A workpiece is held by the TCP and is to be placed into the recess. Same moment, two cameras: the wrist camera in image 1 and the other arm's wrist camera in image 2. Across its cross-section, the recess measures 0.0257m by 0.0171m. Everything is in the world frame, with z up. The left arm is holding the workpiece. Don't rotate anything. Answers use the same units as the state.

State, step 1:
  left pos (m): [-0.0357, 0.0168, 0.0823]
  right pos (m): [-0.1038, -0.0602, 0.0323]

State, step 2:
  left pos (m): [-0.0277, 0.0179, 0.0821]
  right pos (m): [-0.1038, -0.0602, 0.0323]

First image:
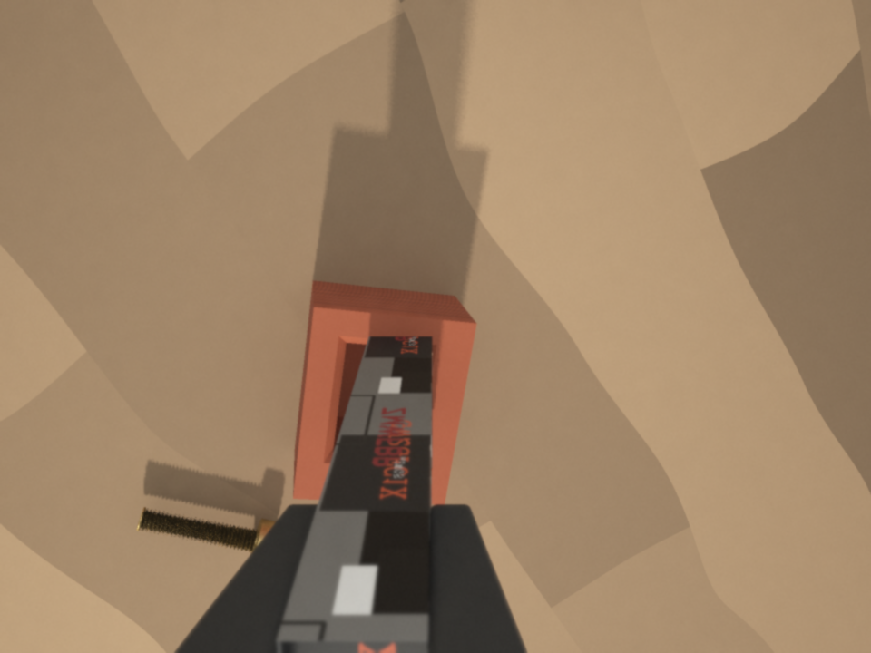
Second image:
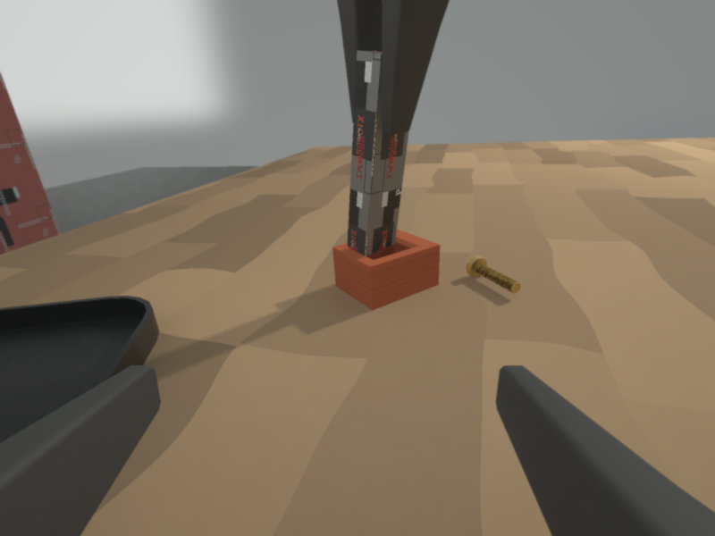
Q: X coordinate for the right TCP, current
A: -0.1038 m

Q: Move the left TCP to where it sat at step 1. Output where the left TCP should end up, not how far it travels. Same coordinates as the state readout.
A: [-0.0357, 0.0168, 0.0823]

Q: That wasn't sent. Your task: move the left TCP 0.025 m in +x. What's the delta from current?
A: [0.0250, 0.0000, 0.0000]
